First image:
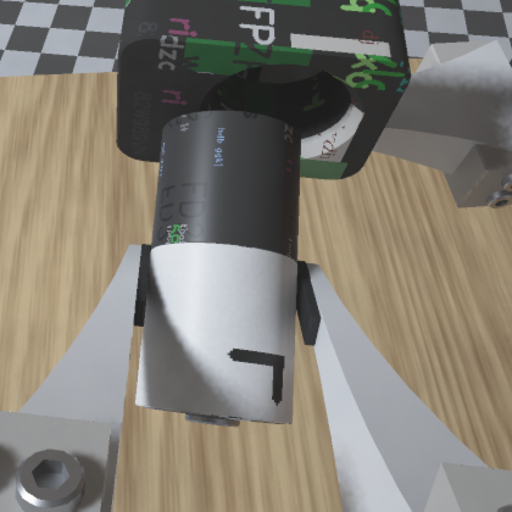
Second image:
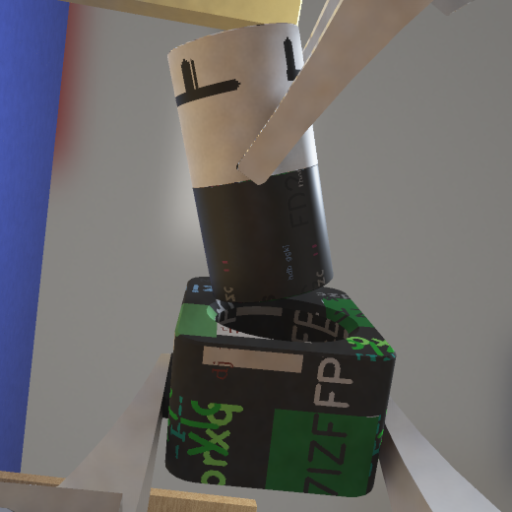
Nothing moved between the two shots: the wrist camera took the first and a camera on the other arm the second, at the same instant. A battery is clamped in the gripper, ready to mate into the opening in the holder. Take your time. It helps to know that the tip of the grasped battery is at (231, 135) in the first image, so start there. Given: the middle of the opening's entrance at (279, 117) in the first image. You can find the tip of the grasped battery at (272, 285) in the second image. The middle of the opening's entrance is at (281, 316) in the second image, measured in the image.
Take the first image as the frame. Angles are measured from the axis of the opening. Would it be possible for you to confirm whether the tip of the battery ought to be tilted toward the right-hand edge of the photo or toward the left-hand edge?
It ought to be tilted toward the left-hand edge.

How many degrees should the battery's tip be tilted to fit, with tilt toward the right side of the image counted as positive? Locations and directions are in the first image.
-3°

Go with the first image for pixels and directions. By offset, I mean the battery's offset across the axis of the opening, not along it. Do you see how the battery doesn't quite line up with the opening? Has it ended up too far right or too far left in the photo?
It's ended up too far left.

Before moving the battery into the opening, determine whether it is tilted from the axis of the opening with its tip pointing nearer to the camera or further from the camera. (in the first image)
nearer

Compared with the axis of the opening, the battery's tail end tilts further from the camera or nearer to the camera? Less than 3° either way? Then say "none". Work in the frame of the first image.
further

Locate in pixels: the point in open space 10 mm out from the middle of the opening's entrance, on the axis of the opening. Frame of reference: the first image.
(280, 160)

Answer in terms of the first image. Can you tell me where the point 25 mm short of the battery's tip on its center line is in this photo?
(222, 266)

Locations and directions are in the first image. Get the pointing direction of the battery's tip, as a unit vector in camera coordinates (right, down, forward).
[0.11, -0.94, 0.33]

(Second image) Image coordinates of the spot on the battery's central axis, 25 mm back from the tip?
(253, 169)

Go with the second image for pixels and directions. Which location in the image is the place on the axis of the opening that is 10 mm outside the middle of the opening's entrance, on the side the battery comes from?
(287, 268)

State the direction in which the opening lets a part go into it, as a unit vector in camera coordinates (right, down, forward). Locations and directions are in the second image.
[-0.08, 0.97, 0.24]

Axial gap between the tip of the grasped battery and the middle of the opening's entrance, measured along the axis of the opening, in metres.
0.0042 m

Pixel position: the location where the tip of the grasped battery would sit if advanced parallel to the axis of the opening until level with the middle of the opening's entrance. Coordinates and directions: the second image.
(270, 304)

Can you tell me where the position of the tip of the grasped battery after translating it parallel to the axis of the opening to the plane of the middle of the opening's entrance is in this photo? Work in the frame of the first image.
(231, 117)
